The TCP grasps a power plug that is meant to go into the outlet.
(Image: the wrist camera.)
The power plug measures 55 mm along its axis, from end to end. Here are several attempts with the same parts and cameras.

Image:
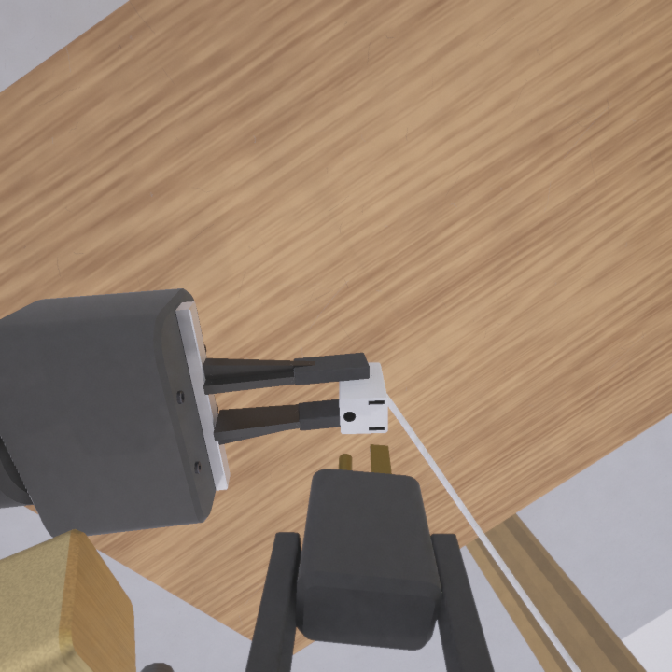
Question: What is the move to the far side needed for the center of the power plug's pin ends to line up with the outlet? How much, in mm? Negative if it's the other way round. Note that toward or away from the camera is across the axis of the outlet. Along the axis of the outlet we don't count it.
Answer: -0.7
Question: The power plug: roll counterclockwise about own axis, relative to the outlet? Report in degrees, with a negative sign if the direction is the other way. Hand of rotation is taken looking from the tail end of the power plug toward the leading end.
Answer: -7
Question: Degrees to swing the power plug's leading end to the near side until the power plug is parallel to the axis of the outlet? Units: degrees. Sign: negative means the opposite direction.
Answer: 1
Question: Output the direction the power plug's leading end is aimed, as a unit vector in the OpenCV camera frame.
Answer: [0.06, -0.39, 0.92]

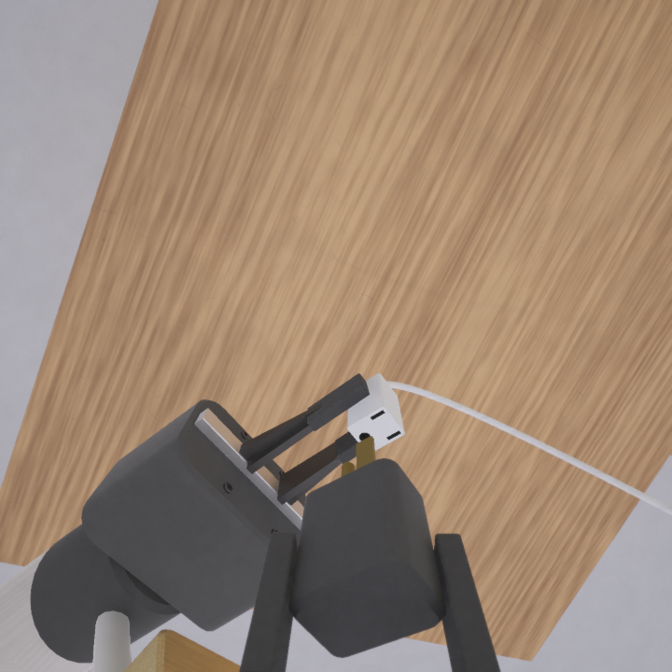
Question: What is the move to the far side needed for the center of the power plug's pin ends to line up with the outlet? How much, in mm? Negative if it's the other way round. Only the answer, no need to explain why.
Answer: 11.2
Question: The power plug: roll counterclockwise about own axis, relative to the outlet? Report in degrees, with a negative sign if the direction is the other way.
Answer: -2
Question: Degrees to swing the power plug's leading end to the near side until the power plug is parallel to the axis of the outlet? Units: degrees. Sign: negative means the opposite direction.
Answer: 0
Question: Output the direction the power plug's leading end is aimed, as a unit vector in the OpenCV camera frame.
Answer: [0.06, -0.39, 0.92]

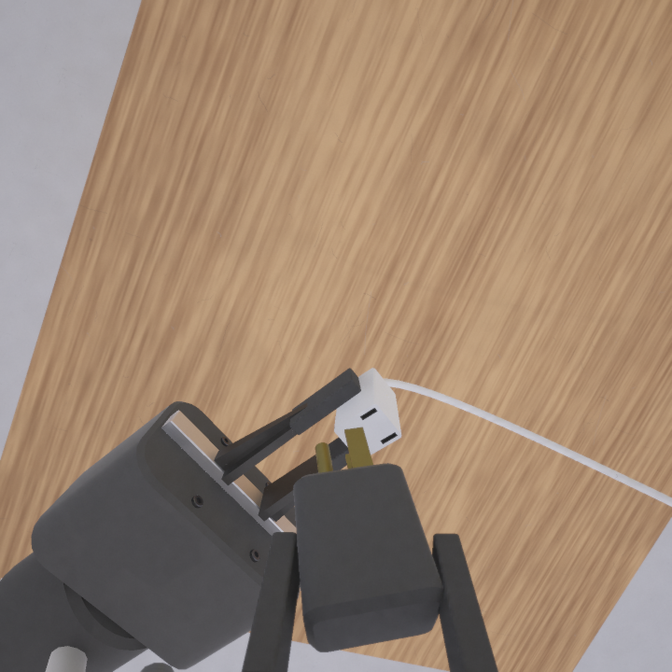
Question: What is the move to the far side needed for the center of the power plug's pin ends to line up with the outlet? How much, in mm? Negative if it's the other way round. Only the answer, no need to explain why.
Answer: 3.1
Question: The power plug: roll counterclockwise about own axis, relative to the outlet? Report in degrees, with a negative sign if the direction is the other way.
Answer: -35
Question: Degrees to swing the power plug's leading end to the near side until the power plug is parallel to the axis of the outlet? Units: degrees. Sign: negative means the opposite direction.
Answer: -14
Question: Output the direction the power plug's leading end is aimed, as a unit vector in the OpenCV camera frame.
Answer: [-0.14, -0.57, 0.81]

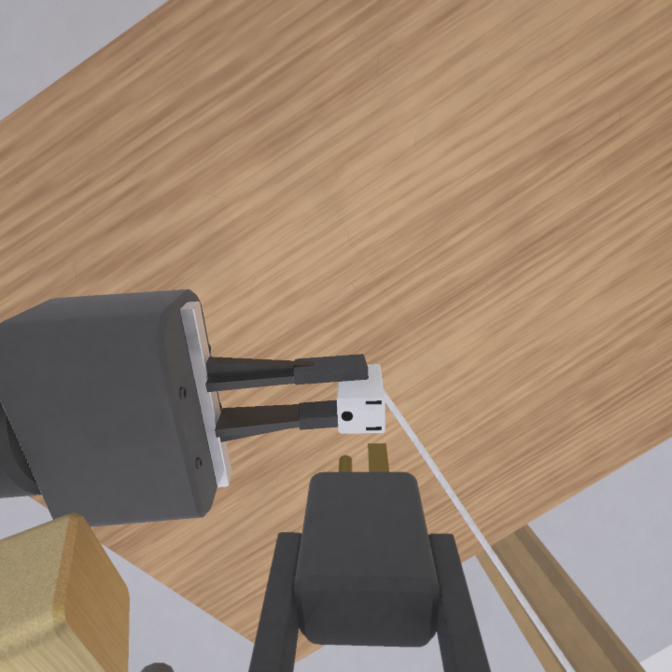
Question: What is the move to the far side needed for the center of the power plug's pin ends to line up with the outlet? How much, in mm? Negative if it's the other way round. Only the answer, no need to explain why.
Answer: 0.0
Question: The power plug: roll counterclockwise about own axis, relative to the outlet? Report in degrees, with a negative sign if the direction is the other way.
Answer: 0
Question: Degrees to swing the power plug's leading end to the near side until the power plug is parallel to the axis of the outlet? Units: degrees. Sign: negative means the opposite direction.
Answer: 0
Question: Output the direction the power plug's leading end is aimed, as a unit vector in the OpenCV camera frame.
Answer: [0.06, -0.39, 0.92]

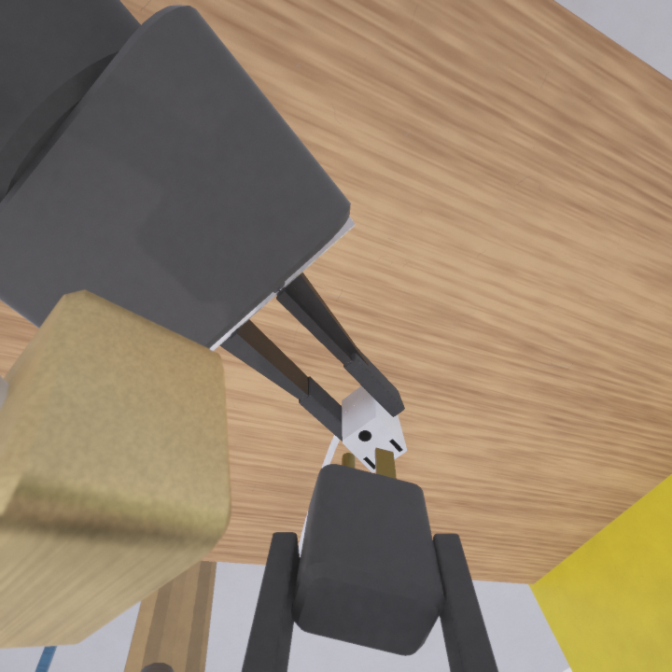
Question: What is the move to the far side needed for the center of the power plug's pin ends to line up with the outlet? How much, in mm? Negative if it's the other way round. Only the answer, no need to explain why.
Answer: 2.7
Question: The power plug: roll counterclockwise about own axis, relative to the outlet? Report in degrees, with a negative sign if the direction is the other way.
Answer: 35
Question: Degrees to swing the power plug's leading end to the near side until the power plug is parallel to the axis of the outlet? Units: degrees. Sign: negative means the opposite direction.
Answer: 0
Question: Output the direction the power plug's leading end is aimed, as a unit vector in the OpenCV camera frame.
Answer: [0.08, -0.37, 0.92]

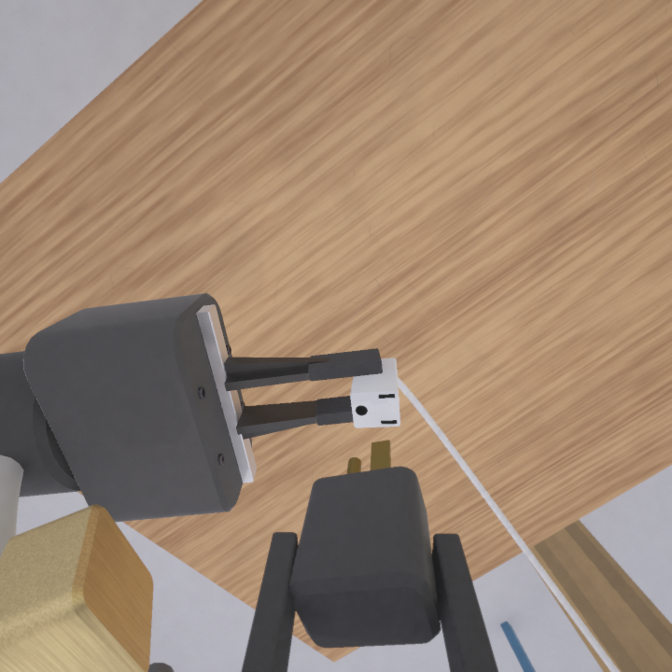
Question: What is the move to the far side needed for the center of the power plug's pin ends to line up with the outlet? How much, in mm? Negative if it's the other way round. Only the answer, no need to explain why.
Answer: -1.4
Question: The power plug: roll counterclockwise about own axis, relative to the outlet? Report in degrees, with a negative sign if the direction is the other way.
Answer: 9
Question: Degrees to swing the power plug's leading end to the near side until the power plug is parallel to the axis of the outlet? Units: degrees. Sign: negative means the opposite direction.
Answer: 0
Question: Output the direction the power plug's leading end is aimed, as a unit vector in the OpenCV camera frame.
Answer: [0.13, -0.40, 0.91]

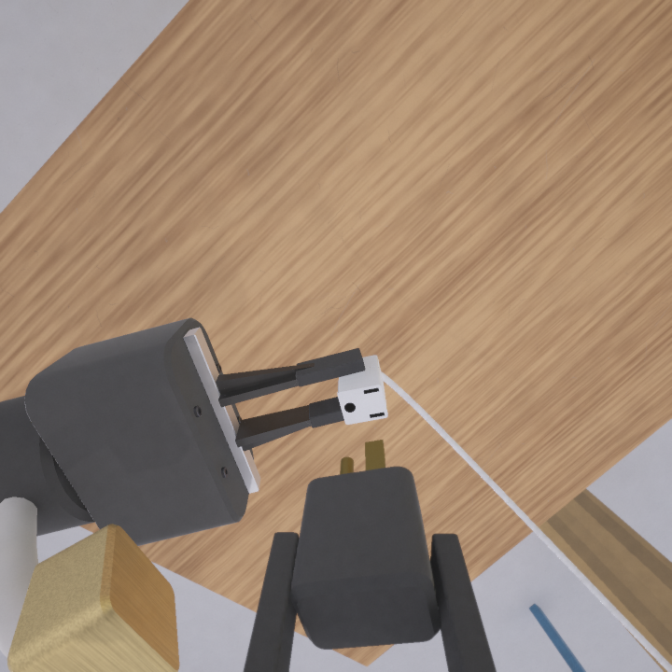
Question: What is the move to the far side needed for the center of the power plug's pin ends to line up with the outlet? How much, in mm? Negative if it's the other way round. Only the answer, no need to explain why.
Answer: 2.1
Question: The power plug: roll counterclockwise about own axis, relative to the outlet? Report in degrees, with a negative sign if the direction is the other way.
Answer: 0
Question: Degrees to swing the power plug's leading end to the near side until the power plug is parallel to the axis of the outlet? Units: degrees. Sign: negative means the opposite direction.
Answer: -1
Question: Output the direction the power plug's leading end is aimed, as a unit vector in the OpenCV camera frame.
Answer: [0.07, -0.40, 0.91]

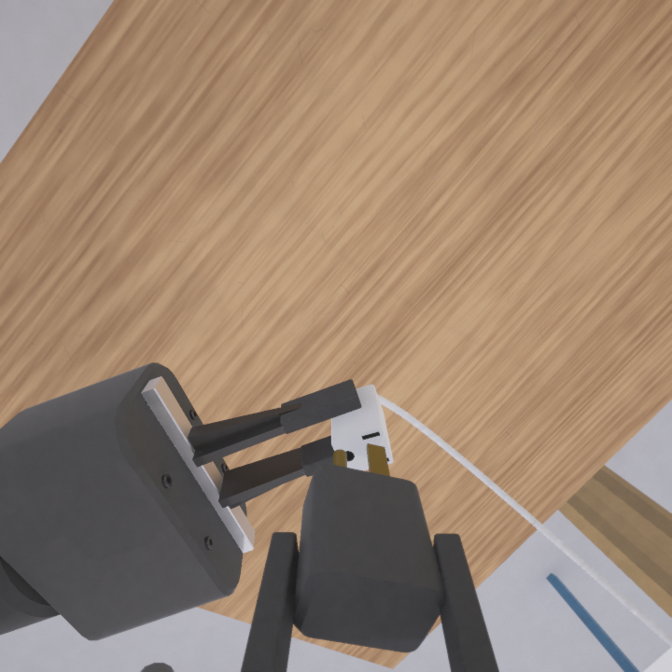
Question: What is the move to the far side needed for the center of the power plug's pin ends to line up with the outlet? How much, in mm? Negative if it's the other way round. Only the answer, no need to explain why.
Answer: 4.8
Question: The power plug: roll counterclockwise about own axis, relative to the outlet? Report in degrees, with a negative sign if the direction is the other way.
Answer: -34
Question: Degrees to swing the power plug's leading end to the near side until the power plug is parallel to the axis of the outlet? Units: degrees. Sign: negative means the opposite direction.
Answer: 0
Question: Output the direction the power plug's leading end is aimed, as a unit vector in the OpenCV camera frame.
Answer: [0.00, -0.42, 0.91]
